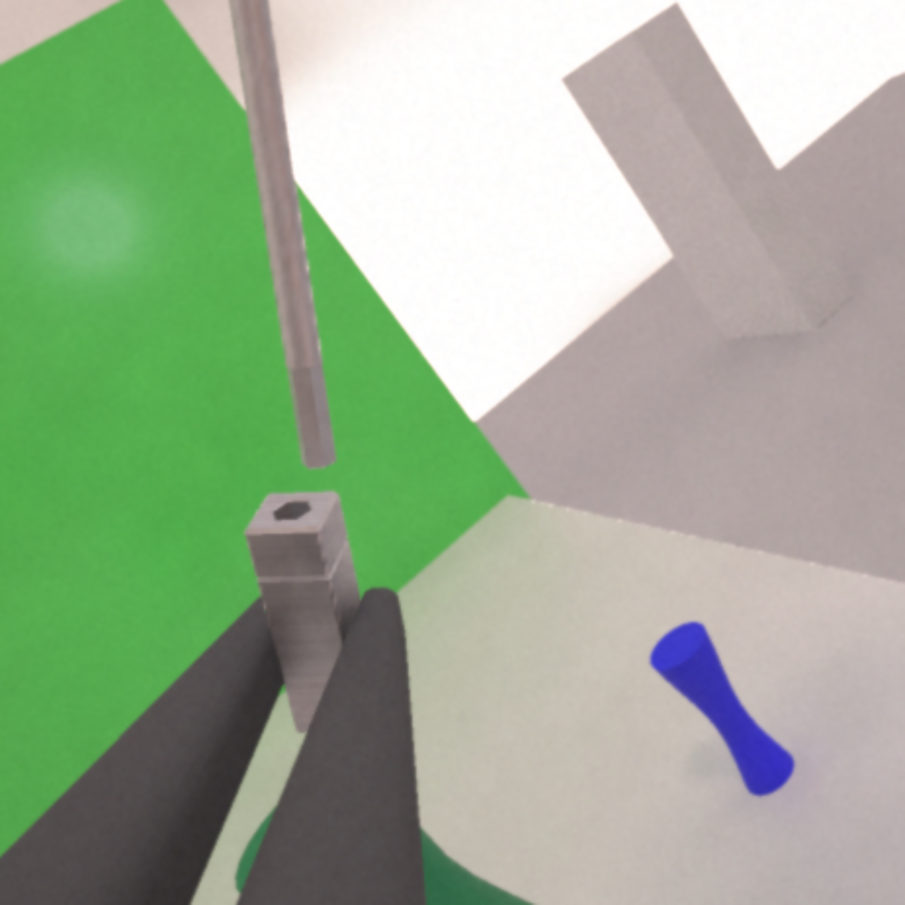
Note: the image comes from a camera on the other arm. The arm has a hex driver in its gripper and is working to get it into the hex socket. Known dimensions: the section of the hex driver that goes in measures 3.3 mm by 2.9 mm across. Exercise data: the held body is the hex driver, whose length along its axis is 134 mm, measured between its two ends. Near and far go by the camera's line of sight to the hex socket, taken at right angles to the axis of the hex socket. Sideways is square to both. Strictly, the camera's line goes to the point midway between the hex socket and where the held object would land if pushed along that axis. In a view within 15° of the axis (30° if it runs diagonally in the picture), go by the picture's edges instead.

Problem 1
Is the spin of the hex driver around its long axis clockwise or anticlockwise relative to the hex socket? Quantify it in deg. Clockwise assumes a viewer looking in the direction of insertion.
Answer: Anticlockwise, 6°

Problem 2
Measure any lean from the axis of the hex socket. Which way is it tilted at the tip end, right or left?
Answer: left

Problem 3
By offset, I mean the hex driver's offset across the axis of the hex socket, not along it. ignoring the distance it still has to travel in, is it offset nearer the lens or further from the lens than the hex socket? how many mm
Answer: further from the lens, 6.6 mm

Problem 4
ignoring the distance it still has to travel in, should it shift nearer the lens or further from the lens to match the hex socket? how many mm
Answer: nearer the lens, 6.6 mm

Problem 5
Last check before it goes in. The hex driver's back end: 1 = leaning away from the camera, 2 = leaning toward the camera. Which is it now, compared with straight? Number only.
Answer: 1

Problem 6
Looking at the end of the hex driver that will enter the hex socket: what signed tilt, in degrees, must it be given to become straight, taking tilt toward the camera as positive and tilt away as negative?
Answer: -9°

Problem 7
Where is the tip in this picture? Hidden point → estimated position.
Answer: x=319, y=463

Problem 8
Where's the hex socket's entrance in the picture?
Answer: x=291, y=509

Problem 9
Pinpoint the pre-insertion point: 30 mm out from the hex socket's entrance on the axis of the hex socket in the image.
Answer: x=215, y=183

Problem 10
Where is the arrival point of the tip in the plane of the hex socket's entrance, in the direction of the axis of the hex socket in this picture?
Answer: x=320, y=467

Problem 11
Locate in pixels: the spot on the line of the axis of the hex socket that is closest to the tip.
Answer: x=291, y=506
